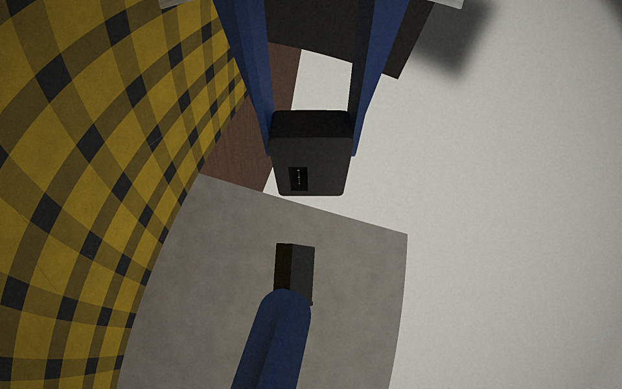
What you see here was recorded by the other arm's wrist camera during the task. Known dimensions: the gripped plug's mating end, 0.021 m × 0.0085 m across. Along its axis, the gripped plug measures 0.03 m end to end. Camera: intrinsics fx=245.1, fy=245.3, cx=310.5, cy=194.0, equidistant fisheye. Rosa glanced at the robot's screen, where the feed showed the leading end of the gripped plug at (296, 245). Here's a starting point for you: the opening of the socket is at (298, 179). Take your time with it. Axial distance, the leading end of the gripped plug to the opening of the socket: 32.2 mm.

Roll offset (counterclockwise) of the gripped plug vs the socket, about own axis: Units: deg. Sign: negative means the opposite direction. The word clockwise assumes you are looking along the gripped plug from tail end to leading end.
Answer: 27.0
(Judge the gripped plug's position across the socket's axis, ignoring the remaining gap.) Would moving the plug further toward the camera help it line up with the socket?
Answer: Yes
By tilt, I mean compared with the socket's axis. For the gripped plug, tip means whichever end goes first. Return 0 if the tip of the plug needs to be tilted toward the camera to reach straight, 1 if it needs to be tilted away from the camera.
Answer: 1
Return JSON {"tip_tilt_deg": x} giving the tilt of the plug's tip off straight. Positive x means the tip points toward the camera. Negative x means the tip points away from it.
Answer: {"tip_tilt_deg": 15.6}
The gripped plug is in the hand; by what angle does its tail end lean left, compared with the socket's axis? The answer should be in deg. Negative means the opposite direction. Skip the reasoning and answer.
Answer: 2.4
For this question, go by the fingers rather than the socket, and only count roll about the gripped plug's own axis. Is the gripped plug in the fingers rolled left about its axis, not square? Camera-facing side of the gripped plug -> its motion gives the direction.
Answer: yes
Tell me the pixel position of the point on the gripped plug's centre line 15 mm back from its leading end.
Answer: (294, 277)
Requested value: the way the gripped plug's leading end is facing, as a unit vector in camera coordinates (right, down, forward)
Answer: [0.06, -0.97, 0.26]
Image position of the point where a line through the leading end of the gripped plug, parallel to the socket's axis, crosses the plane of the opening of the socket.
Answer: (298, 186)
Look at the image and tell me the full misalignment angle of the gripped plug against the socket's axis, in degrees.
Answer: 15.8
